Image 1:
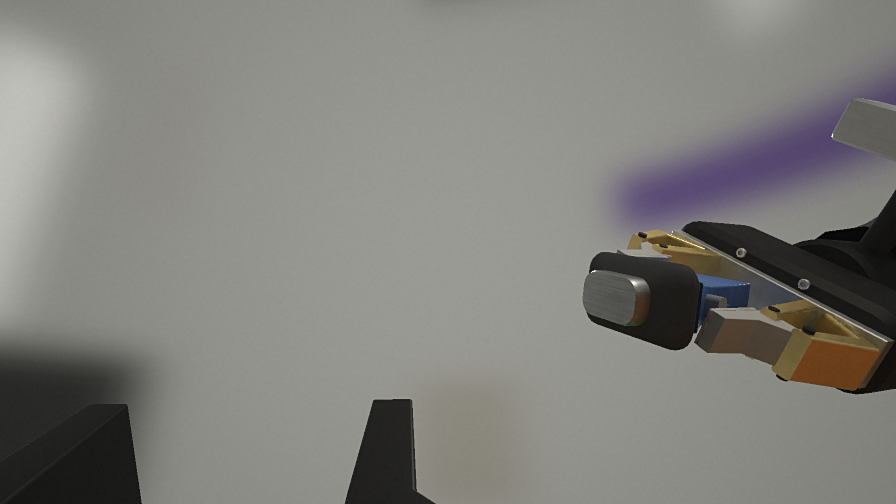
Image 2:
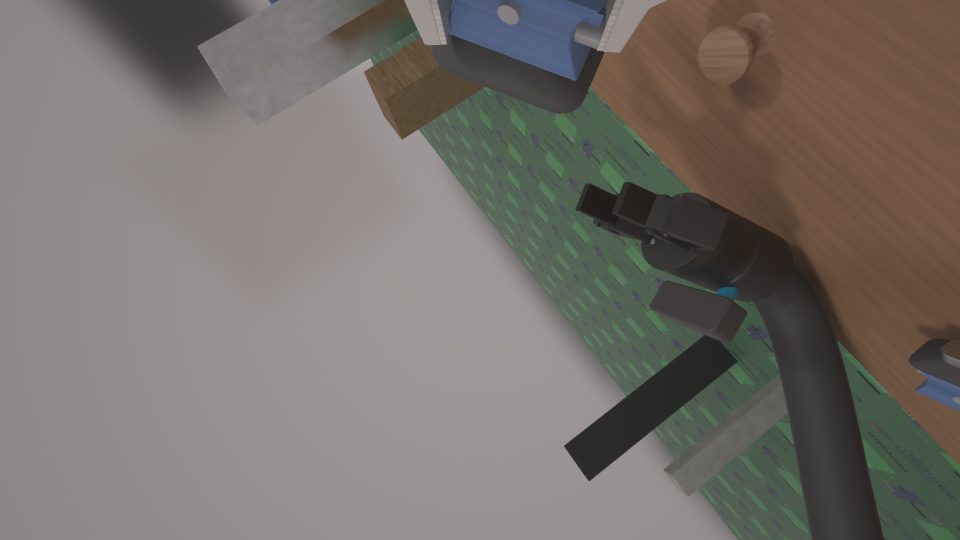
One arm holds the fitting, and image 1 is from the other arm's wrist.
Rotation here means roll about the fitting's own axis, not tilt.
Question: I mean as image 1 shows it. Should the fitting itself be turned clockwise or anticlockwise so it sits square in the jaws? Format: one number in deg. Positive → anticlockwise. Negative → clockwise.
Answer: -18.6
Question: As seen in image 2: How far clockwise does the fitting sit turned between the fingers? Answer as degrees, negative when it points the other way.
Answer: +18.6
